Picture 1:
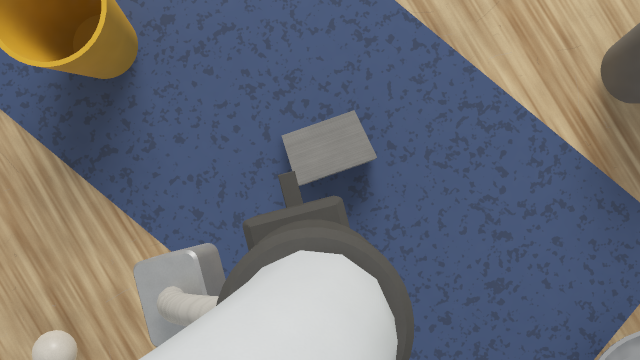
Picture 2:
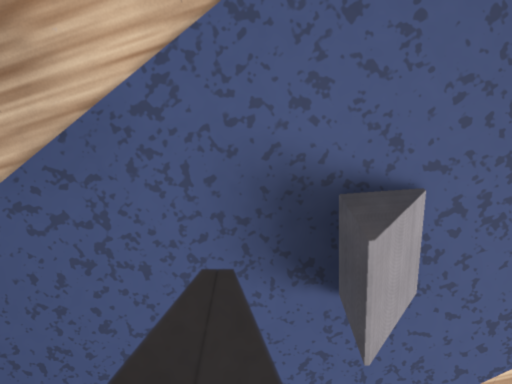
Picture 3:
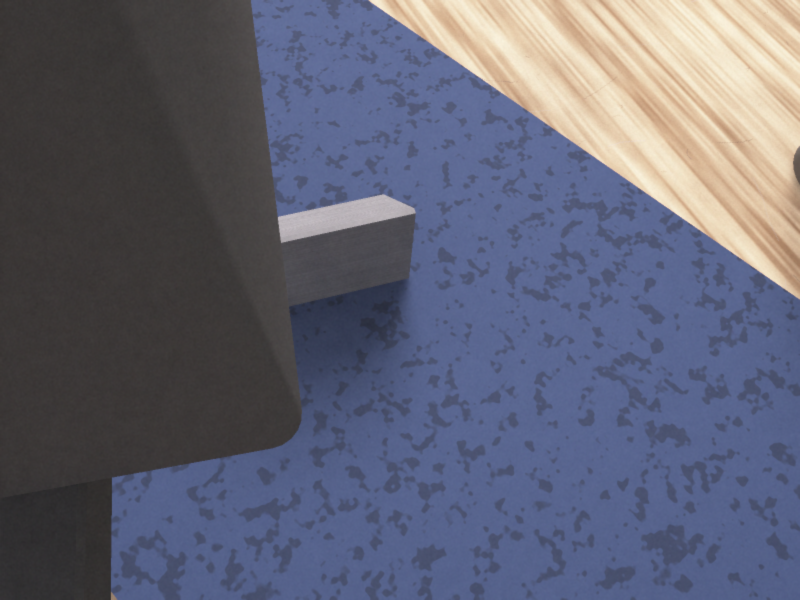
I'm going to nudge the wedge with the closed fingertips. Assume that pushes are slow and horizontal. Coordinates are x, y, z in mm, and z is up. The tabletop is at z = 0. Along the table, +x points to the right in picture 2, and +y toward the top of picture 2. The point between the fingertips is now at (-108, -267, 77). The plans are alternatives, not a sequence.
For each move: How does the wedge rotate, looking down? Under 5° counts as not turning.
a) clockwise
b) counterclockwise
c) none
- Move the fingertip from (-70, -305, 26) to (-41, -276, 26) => a
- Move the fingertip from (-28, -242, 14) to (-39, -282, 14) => c
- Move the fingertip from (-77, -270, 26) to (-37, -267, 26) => a
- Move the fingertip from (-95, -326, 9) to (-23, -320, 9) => b
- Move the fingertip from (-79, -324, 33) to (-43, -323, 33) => b
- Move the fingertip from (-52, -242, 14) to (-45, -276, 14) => c
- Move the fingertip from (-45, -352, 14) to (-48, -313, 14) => a
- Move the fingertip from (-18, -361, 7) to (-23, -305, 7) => b
